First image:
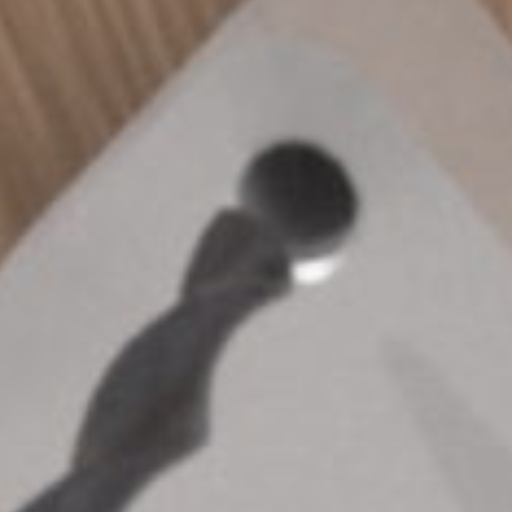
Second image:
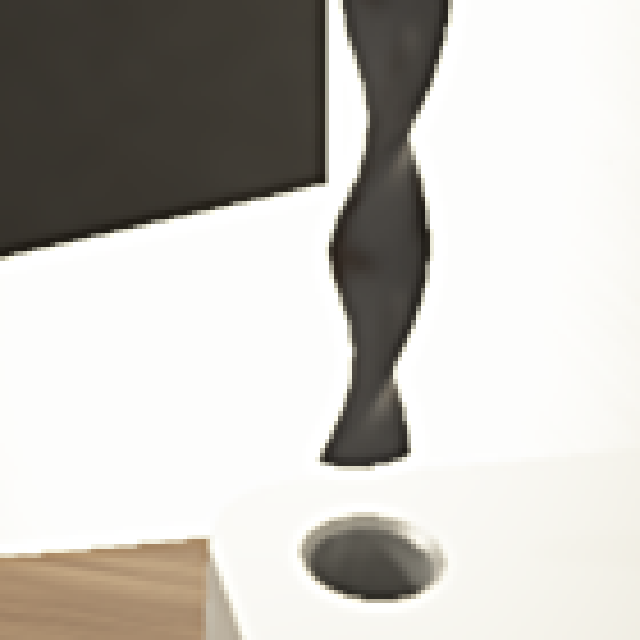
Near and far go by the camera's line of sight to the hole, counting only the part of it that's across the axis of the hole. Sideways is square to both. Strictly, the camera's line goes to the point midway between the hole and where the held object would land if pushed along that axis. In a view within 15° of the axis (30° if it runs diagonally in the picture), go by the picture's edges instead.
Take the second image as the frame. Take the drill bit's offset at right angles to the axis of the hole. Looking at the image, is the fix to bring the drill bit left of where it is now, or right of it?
The fix is to bring it right.
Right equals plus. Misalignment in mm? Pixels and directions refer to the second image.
-1.6 mm
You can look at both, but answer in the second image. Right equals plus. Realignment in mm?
1.6 mm
